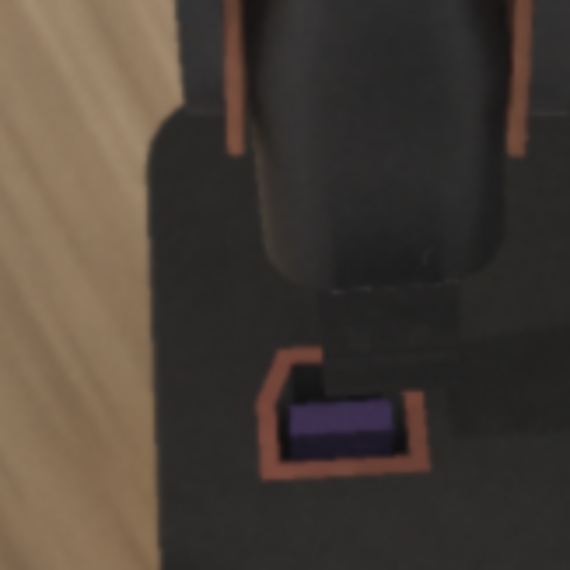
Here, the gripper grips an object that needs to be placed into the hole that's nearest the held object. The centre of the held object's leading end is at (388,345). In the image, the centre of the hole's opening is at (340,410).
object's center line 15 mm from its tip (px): (381,182)
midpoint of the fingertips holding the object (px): (376,91)
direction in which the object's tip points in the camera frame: [0.06, 0.48, 0.88]
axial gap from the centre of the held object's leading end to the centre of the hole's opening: 6.1 mm
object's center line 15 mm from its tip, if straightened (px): (391,186)
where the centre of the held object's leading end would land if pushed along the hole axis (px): (387,402)
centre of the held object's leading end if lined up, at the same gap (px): (340,353)

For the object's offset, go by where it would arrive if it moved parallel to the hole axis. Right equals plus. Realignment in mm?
-2.9 mm

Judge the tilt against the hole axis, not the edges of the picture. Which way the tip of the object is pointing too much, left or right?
It points too much to the right.

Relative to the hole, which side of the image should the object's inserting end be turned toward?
Left
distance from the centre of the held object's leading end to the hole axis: 3.0 mm
